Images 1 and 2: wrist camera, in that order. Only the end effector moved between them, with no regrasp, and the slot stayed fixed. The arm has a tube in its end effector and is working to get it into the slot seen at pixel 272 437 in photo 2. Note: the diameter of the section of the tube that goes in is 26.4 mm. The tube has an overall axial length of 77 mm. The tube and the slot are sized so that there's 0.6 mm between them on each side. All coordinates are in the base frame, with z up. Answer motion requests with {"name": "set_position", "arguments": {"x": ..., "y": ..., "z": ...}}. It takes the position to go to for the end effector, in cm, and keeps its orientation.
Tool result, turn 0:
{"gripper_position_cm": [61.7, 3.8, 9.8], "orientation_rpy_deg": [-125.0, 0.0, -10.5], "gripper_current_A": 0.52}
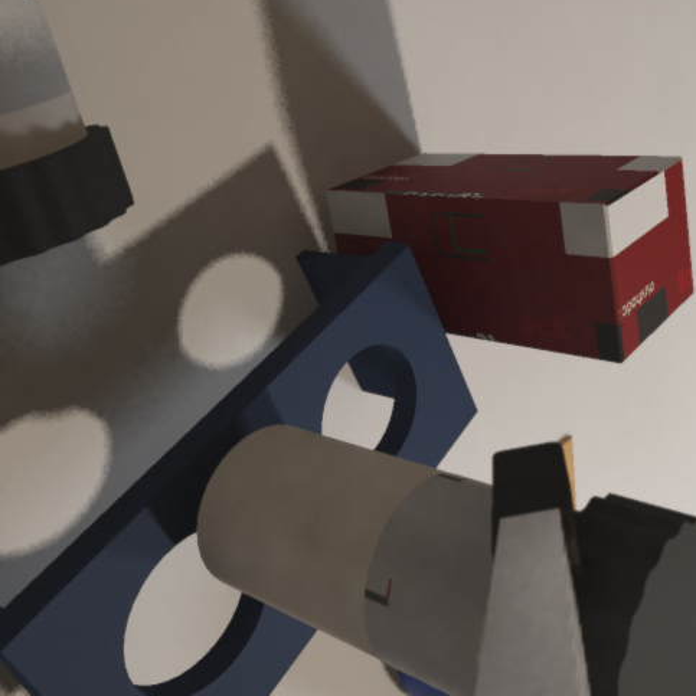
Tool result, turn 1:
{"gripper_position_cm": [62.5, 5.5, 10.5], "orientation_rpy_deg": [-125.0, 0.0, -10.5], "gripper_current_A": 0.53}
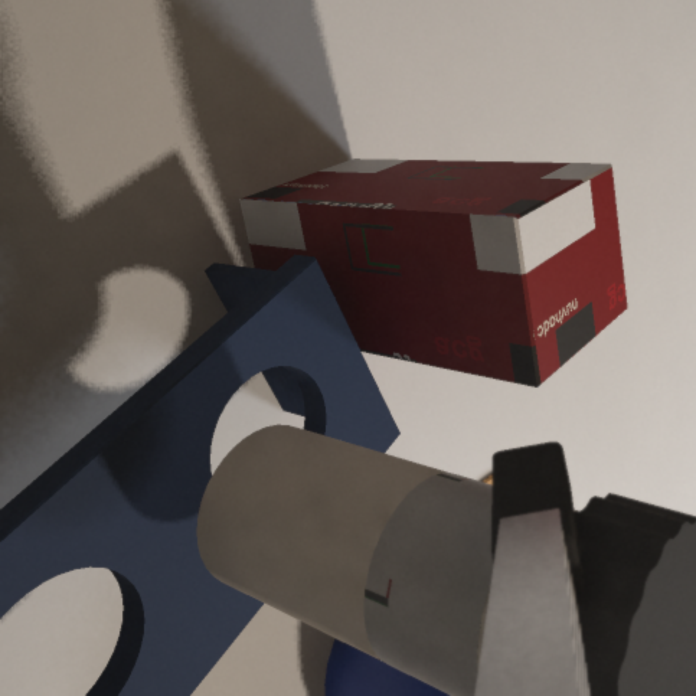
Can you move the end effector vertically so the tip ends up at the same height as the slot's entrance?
{"name": "set_position", "arguments": {"x": 62.5, "y": 5.5, "z": 9.1}}
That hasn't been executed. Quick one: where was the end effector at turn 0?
[61.7, 3.8, 9.8]
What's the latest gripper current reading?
0.53 A
